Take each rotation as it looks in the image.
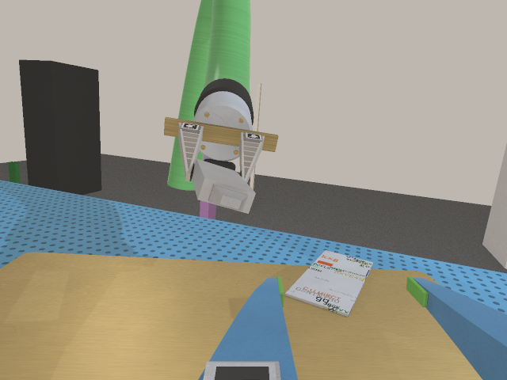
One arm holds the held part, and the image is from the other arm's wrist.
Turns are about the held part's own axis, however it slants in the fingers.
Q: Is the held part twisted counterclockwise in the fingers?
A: no
